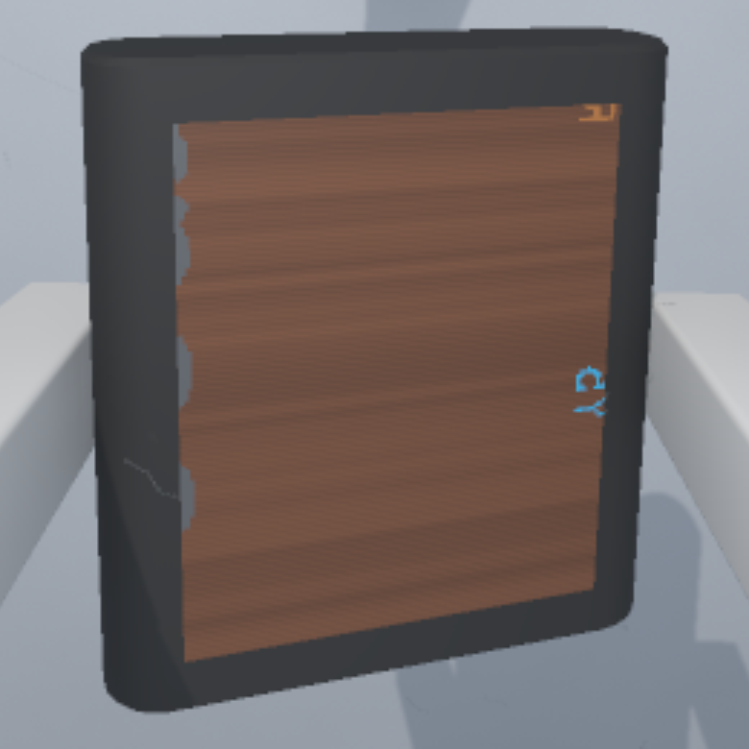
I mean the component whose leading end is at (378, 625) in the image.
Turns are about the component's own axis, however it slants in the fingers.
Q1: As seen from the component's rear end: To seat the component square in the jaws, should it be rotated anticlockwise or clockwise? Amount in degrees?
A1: clockwise, 16.5°

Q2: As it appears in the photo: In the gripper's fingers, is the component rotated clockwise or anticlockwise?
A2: anticlockwise
